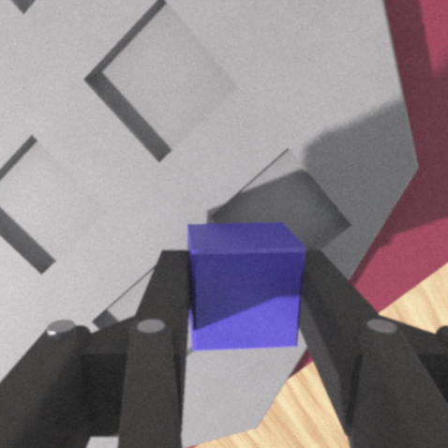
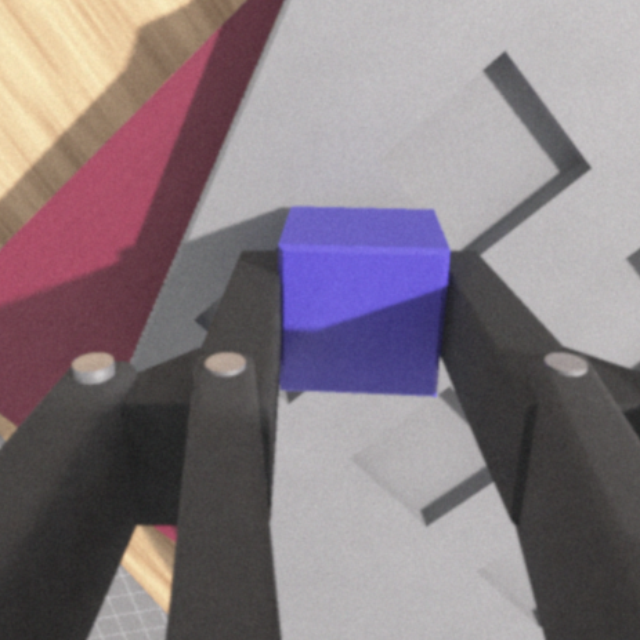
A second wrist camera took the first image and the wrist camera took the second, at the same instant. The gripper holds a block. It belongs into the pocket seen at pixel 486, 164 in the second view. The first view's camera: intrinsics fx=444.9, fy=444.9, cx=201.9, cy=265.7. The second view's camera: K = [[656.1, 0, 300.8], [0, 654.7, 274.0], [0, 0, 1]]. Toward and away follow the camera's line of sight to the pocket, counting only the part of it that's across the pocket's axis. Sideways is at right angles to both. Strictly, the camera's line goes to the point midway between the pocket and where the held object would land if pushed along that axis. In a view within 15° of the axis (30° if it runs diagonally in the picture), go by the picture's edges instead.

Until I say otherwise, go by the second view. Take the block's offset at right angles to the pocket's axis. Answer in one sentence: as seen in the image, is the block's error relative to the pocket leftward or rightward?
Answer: Its error is leftward.

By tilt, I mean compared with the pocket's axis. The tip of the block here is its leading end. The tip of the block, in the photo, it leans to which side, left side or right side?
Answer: right

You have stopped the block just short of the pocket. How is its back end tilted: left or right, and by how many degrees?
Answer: Left, 4°

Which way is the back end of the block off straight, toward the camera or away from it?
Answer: Toward the camera, by 5°.

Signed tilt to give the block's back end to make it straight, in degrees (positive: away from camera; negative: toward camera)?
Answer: +5°

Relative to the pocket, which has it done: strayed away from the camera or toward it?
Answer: away

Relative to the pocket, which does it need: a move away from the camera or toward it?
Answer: toward
